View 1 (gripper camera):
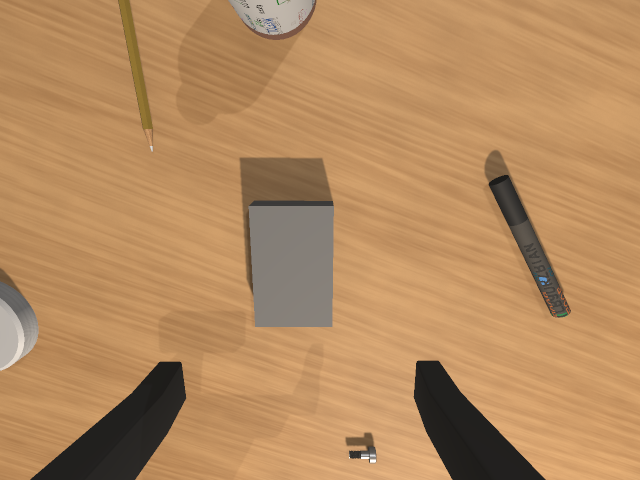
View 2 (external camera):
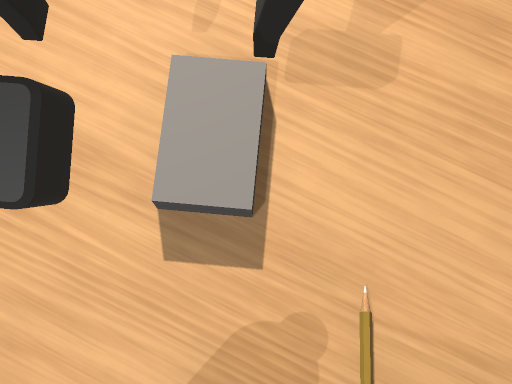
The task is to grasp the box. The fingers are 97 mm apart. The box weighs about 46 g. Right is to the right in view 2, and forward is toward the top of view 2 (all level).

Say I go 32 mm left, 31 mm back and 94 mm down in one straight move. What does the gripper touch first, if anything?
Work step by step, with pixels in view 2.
Path of the gripper's tip: [150, 30] to [121, 155]
Height above the table: 177 mm to 83 mm
Nothing is in the way.
Answer: Nothing
